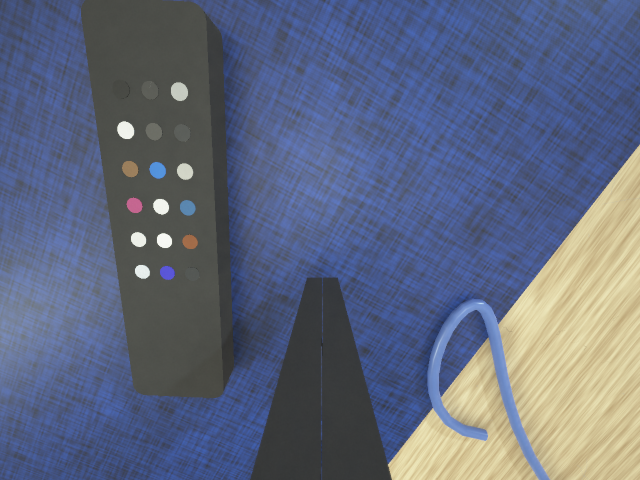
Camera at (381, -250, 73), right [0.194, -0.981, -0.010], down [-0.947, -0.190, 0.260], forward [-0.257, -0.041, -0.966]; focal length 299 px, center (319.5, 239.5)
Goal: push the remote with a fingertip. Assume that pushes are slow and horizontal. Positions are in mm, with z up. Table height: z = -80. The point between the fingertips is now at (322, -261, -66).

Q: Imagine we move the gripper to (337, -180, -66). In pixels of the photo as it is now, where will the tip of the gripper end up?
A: (162, 222)

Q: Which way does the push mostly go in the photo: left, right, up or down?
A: left

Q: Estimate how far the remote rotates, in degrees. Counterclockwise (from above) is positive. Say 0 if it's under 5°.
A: 0

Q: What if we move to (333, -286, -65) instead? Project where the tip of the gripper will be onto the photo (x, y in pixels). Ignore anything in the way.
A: (375, 273)

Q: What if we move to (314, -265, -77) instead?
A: (326, 289)
